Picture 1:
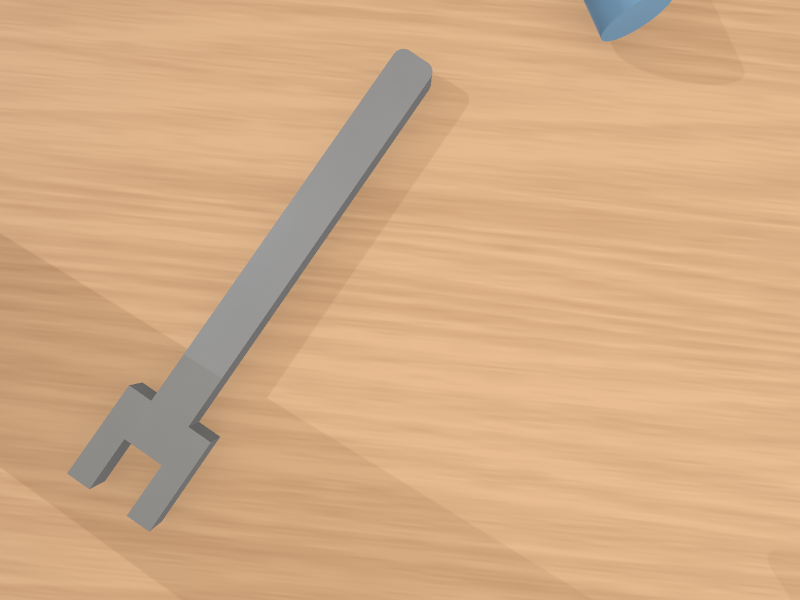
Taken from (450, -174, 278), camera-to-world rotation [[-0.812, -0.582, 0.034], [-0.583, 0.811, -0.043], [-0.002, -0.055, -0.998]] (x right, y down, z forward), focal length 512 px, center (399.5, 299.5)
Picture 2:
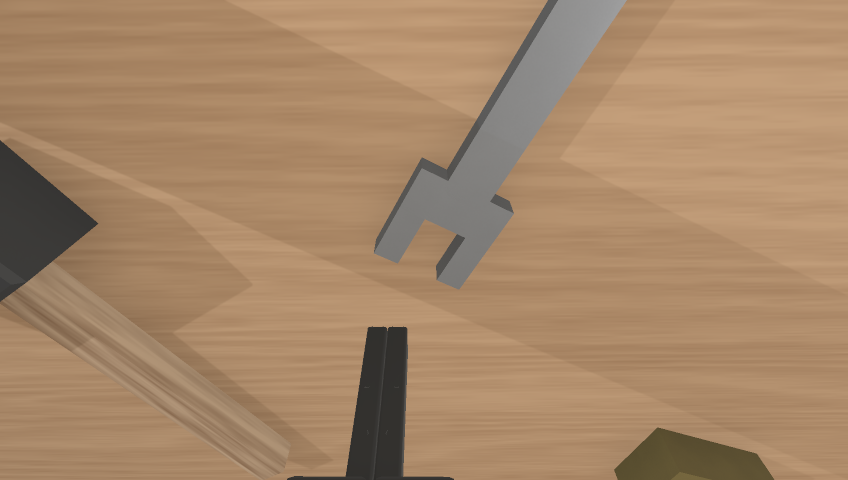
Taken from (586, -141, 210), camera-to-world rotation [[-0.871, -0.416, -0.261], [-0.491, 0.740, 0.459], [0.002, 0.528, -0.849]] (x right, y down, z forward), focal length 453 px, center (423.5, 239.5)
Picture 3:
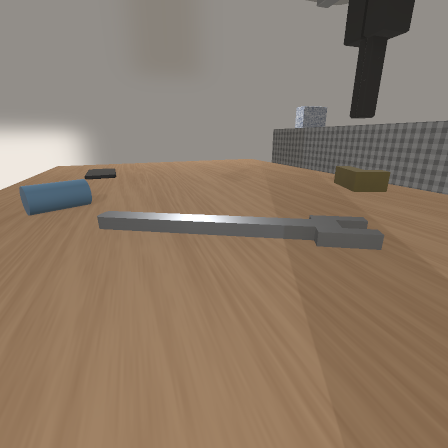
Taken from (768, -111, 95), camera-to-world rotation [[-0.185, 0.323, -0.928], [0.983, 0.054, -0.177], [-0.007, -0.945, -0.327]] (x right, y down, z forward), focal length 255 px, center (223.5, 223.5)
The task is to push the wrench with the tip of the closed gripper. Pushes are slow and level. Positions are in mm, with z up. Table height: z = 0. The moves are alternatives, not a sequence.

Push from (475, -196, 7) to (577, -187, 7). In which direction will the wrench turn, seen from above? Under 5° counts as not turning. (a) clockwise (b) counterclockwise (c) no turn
b

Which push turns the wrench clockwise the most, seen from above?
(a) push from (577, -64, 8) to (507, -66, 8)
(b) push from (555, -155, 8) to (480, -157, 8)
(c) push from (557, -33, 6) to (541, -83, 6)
(b)
